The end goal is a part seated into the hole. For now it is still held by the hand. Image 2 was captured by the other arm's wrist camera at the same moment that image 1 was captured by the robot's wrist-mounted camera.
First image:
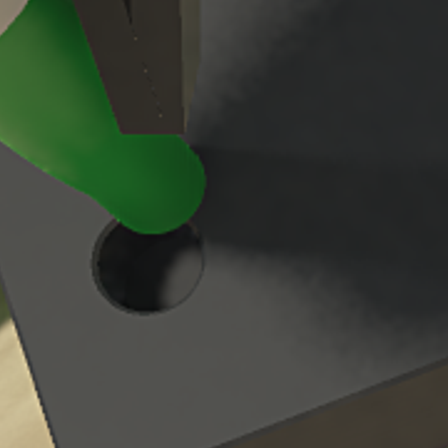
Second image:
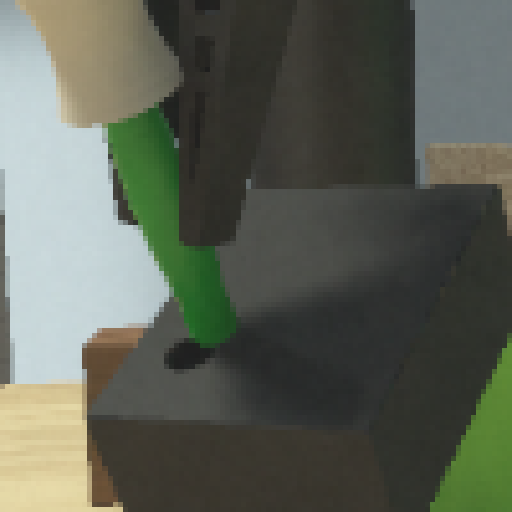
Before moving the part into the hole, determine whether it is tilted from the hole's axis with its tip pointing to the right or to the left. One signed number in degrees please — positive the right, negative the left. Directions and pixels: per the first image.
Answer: 3

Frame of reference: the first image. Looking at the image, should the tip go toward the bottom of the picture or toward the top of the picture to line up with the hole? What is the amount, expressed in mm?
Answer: Down, 6 mm

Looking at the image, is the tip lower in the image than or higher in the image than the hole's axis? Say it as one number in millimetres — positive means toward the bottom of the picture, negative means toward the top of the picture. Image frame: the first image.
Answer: -6

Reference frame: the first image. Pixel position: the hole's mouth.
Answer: x=148, y=259

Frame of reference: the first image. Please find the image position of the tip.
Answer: x=159, y=189

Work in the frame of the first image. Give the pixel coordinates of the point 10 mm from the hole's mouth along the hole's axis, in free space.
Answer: x=107, y=219

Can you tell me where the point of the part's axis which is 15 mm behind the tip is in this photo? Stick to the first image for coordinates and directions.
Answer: x=87, y=120

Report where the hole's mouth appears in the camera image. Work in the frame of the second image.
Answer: x=189, y=352

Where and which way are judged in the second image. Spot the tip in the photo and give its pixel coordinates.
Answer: x=216, y=332

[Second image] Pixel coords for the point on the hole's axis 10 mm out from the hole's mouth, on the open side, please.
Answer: x=171, y=303

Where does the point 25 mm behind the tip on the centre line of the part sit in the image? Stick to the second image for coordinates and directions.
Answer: x=166, y=205

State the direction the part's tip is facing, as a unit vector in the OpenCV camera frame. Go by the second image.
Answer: [0.33, 0.79, 0.51]

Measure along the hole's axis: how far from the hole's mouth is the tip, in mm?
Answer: 0 mm

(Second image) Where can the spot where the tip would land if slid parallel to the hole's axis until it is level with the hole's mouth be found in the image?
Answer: x=217, y=333

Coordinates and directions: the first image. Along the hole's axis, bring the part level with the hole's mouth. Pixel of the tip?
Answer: x=160, y=190
